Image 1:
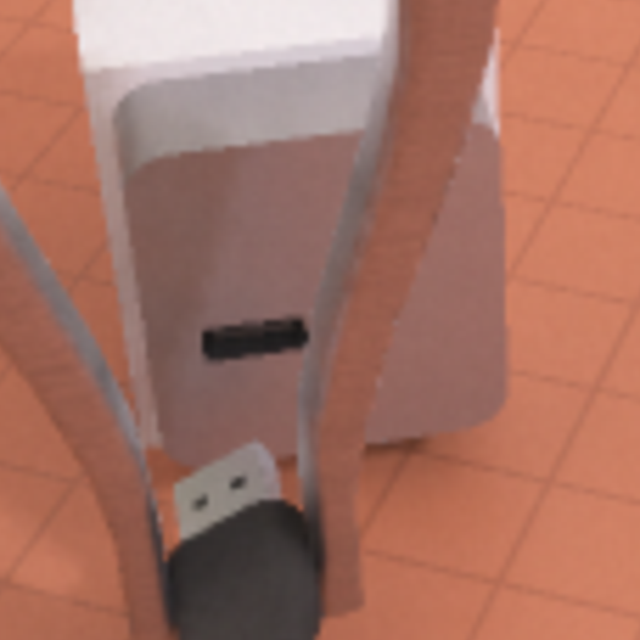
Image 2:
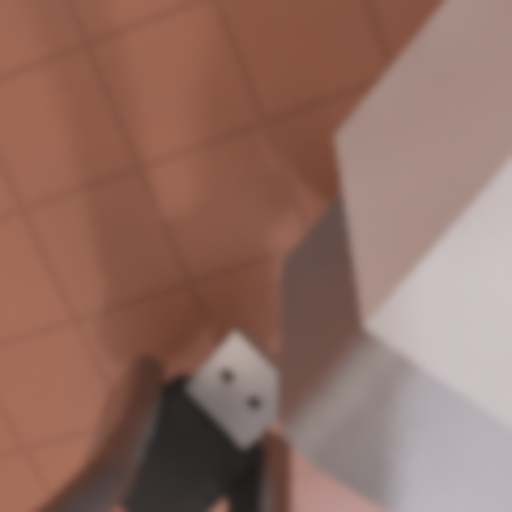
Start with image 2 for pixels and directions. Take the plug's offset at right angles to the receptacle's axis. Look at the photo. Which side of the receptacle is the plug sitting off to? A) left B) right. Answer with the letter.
A

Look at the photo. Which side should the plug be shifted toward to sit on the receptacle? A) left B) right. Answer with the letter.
B

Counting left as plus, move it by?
-10 mm

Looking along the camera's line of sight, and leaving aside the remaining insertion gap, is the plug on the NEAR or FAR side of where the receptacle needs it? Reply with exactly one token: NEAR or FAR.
FAR

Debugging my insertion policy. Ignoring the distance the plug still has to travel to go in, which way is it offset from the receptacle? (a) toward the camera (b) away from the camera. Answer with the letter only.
b
